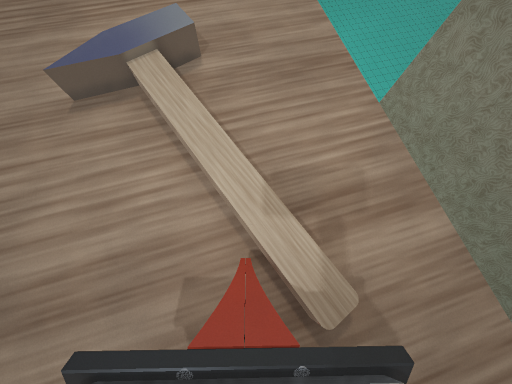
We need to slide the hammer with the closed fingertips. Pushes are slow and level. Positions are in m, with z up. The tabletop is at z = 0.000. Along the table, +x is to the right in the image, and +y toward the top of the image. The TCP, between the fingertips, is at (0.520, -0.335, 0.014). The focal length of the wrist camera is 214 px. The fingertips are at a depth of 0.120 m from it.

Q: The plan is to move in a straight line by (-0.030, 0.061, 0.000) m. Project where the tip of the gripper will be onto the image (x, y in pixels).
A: (201, 168)

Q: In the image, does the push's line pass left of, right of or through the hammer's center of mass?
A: Through it

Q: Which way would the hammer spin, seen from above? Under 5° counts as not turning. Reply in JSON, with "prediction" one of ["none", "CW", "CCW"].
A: {"prediction": "none"}

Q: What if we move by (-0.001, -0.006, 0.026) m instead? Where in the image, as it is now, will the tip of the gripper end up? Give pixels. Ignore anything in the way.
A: (243, 282)

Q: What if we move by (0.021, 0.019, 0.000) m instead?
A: (281, 233)

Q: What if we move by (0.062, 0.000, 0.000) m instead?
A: (353, 267)
